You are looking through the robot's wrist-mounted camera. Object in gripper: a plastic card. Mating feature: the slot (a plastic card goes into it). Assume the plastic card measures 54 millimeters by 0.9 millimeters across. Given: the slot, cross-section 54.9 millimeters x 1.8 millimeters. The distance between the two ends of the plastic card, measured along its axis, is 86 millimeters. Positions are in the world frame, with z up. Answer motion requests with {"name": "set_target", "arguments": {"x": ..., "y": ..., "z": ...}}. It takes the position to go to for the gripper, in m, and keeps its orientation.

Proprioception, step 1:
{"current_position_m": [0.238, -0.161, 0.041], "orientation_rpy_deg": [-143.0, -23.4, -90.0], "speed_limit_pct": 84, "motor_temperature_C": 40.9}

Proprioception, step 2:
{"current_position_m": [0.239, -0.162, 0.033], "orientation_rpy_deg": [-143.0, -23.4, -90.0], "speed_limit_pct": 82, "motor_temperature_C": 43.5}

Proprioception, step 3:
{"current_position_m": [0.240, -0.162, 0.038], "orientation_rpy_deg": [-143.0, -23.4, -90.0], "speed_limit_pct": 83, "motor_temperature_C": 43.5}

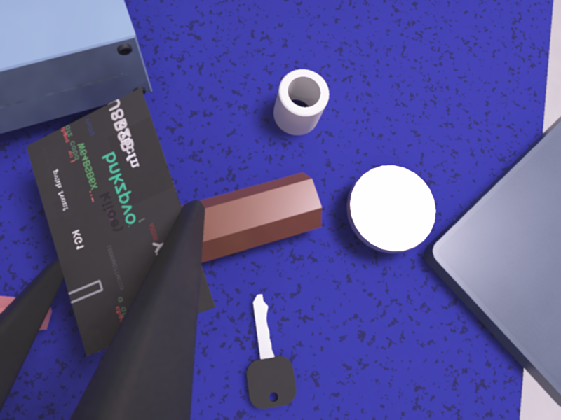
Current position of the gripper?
[0.240, -0.162, 0.038]
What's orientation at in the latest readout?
[-143.0, -23.4, -90.0]
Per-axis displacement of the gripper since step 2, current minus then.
[0.001, 0.000, 0.005]
